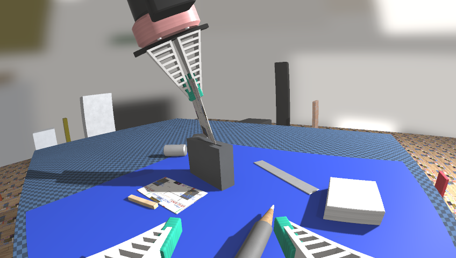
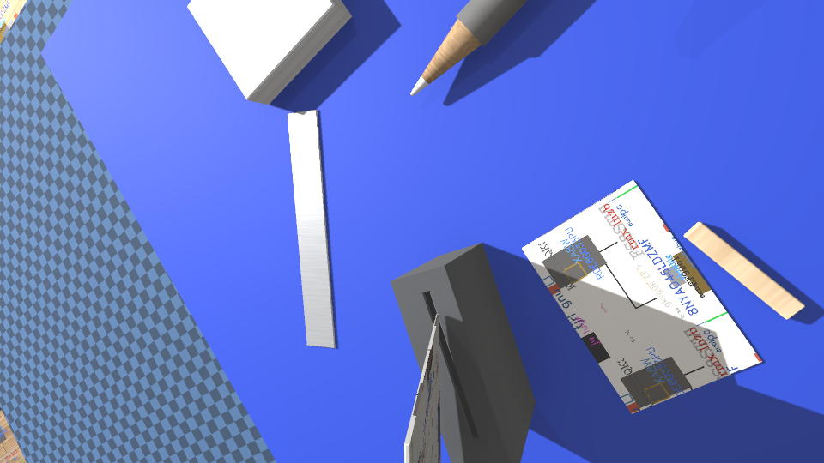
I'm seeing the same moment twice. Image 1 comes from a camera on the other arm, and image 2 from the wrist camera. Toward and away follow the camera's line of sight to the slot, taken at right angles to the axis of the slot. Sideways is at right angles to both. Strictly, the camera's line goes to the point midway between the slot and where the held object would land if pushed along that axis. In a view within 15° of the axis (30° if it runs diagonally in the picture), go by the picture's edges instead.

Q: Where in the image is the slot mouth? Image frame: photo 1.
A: (208, 142)
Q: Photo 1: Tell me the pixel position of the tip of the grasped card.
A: (209, 138)
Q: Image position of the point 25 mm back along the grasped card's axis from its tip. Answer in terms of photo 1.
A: (203, 122)
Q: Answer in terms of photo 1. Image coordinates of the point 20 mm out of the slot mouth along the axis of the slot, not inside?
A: (207, 127)
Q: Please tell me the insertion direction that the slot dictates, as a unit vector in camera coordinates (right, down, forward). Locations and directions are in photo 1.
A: [0.05, 0.98, 0.19]
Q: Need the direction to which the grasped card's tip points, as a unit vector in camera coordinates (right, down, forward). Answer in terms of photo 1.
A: [0.27, 0.90, 0.34]
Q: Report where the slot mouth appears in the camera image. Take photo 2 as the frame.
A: (450, 365)
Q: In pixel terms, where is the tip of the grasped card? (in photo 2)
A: (438, 387)
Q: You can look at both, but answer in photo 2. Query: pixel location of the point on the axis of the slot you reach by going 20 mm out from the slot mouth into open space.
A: (432, 390)
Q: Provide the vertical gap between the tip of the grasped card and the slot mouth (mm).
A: 3.0 mm
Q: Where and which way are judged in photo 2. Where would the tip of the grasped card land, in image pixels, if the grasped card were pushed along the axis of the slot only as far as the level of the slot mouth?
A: (441, 383)
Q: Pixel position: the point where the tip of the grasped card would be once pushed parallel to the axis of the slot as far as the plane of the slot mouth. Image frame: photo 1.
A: (209, 140)
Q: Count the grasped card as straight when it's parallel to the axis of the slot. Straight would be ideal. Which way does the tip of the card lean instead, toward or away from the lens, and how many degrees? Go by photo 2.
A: Away from the lens, 12°
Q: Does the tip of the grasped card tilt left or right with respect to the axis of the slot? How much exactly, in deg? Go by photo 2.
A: left, 11 degrees
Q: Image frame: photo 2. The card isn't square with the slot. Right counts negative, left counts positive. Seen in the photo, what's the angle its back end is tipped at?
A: -11°
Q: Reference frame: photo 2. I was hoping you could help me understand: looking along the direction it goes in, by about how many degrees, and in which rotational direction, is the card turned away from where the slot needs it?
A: 18° clockwise
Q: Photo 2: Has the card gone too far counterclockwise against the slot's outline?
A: No
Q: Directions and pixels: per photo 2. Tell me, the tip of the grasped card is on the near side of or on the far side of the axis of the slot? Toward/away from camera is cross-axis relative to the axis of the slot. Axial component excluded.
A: far side
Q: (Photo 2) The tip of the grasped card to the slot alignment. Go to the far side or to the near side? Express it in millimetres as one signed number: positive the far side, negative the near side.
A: -8.4
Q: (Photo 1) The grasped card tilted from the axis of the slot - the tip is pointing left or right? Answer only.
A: right
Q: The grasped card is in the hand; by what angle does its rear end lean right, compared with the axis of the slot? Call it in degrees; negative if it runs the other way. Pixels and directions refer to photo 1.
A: -14
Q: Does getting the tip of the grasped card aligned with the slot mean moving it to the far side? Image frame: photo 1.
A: no
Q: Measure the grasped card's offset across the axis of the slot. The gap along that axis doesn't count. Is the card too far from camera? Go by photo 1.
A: Yes
